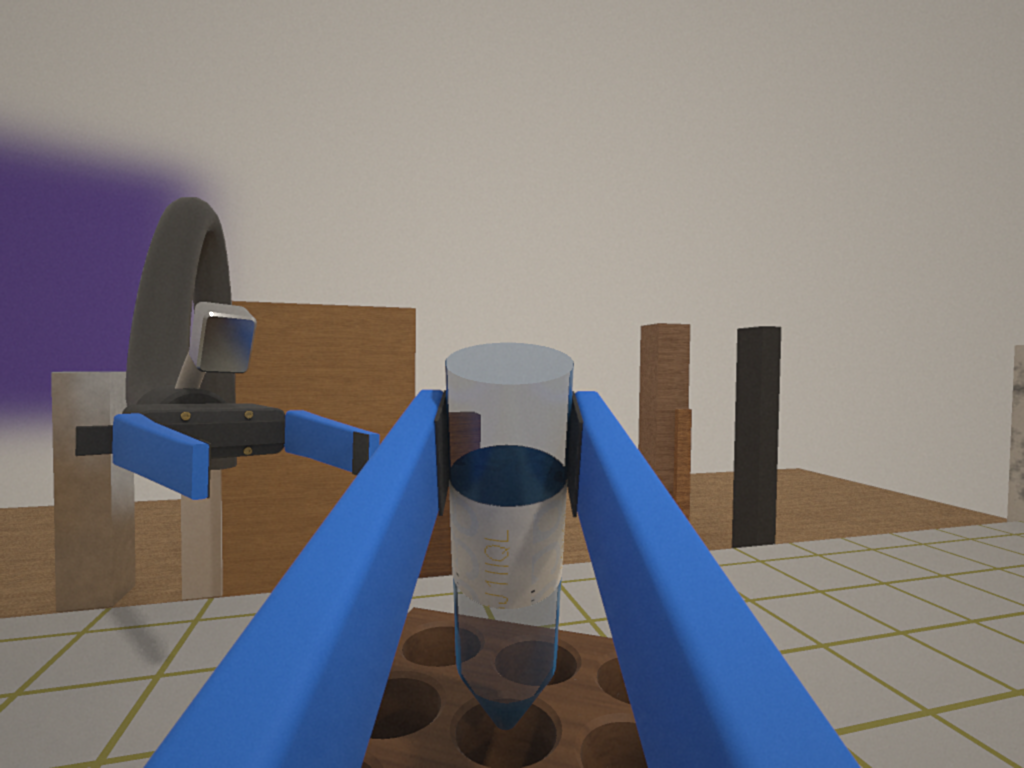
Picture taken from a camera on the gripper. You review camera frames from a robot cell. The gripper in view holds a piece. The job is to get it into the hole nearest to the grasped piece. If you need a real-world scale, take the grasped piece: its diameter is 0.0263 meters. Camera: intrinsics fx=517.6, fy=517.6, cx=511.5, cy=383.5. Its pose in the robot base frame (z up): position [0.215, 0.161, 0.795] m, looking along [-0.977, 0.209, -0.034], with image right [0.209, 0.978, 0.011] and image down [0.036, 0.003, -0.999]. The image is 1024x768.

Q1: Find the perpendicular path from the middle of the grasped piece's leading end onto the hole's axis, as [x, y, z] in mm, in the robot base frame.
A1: [1.1, -0.1, 0.0]

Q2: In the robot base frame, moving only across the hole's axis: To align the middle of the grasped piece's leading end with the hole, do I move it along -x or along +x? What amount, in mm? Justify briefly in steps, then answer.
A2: Move right ≈ 0.1 mm, along [0.20, 0.98, 0.00]
Move to the far side ≈ -1.1 mm, along [-0.98, 0.20, 0.00]
x: 0.1 × 0.2 + -1.1 × -0.98 = 1.1 mm
Answer: 1.1 mm +x

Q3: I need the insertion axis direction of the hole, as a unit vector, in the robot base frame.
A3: [0.00, 0.00, -1.00]

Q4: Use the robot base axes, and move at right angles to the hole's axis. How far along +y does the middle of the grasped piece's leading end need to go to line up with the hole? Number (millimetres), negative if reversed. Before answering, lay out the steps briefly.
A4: Move right ≈ 0.1 mm, along [0.20, 0.98, 0.00]
Move to the far side ≈ -1.1 mm, along [-0.98, 0.20, 0.00]
y: 0.1 × 0.98 + -1.1 × 0.2 = -0.1 mm
Answer: -0.1

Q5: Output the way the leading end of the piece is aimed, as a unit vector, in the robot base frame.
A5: [-0.32, 0.07, -0.94]

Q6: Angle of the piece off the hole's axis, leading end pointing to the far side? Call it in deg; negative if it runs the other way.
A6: 19

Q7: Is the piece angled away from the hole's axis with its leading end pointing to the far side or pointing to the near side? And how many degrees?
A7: 19° to the far side

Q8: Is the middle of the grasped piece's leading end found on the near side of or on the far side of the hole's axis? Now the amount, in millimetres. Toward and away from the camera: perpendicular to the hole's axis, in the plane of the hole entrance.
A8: 1.1 mm to the far side
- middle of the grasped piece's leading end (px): (505, 718)
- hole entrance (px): (506, 725)
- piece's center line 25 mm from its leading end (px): (506, 651)
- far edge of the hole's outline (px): (506, 693)
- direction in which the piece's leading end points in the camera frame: [-0.01, 0.93, 0.36]
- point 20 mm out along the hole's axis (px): (506, 654)
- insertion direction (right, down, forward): [-0.01, 1.00, 0.03]
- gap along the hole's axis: 1.2 mm
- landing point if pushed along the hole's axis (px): (505, 722)
